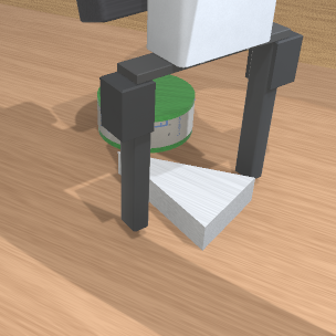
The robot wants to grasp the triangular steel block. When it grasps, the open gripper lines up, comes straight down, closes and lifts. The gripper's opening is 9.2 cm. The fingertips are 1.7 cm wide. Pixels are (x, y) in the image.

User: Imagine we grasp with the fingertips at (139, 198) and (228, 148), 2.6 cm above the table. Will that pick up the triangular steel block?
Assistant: No
